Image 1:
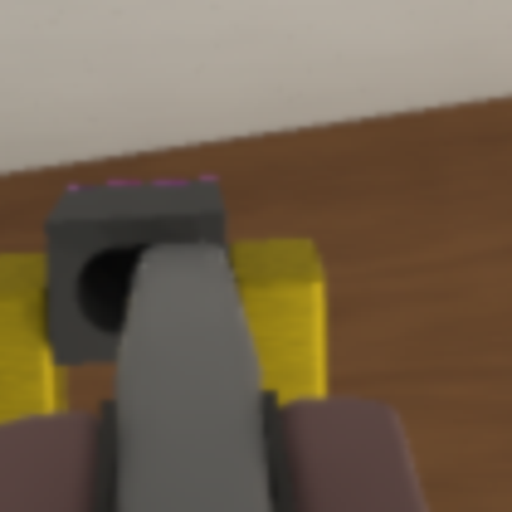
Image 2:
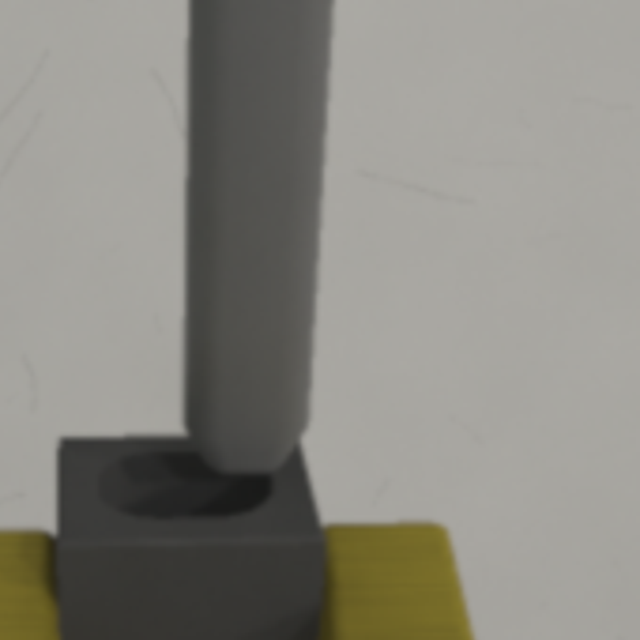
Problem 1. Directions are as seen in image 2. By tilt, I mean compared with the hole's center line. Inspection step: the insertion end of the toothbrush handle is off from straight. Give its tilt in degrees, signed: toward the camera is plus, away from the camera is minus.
2°
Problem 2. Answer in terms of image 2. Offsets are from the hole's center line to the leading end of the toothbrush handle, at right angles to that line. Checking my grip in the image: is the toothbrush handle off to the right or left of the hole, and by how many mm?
Right, 5 mm
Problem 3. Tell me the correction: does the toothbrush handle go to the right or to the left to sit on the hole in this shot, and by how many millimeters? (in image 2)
To the left, 5 millimeters
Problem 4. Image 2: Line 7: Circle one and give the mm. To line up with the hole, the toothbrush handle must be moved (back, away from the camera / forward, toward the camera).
Forward, toward the camera, 3 mm
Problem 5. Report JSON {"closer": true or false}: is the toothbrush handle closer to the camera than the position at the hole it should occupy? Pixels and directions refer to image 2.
{"closer": false}
